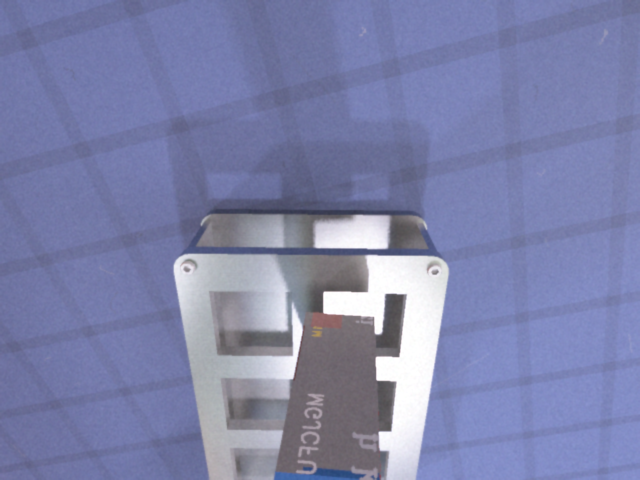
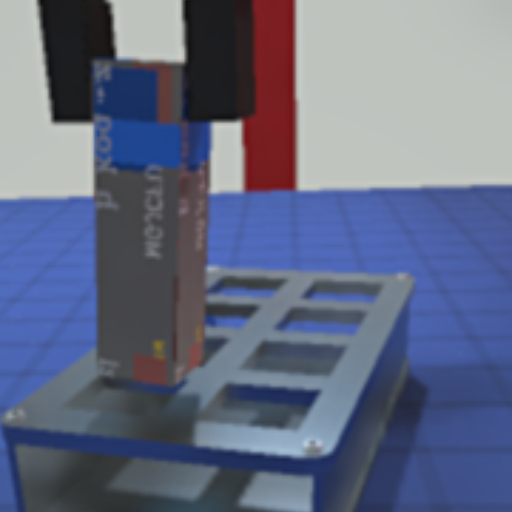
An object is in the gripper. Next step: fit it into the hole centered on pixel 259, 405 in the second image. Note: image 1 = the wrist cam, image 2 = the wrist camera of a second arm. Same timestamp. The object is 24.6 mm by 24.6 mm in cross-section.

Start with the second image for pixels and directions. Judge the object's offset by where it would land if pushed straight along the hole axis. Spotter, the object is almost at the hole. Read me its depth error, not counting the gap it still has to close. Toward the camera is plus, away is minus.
-10.6 mm
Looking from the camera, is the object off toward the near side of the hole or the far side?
Far side
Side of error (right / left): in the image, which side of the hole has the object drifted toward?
Left
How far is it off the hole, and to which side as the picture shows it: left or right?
32.0 mm to the left
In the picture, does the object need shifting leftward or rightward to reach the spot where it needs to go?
It needs shifting rightward.
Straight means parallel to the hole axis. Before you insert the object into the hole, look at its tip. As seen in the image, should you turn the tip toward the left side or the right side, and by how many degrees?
The right side, 5 degrees
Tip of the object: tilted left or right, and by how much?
Left by 5°
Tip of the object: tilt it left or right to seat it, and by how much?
Right by 5°
